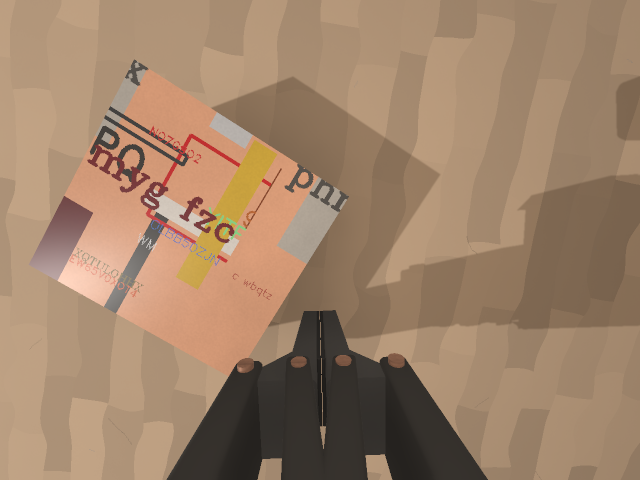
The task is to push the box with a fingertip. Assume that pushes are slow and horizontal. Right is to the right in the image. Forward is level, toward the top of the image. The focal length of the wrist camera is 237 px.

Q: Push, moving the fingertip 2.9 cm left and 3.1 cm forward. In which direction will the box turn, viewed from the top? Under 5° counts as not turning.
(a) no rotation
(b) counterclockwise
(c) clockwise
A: a

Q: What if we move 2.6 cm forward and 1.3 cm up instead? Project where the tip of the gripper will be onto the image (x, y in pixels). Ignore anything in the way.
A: [320, 289]

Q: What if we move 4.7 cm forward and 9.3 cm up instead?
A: [341, 364]
